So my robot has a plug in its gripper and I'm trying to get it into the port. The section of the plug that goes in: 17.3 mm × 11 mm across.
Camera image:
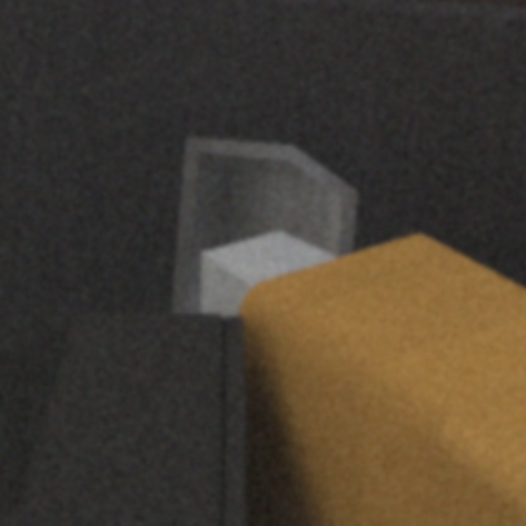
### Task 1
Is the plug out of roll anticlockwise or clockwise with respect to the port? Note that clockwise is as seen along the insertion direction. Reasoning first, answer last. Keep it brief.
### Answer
Across its leading end, its midline runs from (262, 470) to (264, 233)
Matched to the port, that would run from (254, 473) to (272, 231)
So it's rolled about 5° anticlockwise
=> anticlockwise

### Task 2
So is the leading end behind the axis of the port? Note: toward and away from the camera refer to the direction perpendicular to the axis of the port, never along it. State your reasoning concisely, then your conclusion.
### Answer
Leading end at (263, 352), port at (262, 271)
Gap along the axis ≈ 9.6 mm
Pushed straight in, it lands at (261, 295)
Its miss has a component of 24.4 px away from the viewer
Scale that way ≈ 12.88 px/mm
Offset = 24.4 / 12.88 = 1.9 mm
=> yes

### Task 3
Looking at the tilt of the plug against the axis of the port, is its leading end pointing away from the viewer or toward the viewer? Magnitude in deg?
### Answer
4 deg toward

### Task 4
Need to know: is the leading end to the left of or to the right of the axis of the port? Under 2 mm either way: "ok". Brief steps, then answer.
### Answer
Leading end at (263, 352), port at (262, 271)
Gap along the axis ≈ 9.6 mm
Pushed straight in, it lands at (261, 295)
Its miss has a component of 3.0 px to the left
Scale that way ≈ 12.94 px/mm
Offset = 3.0 / 12.94 = 0.2 mm
=> ok

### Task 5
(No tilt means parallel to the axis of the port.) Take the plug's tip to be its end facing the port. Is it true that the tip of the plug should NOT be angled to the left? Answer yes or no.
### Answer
yes

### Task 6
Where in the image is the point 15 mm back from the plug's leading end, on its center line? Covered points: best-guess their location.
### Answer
(399, 448)

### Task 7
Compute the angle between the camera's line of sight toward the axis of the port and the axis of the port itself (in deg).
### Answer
22

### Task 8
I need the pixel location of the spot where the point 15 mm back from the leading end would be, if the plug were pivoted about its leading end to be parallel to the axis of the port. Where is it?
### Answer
(268, 462)
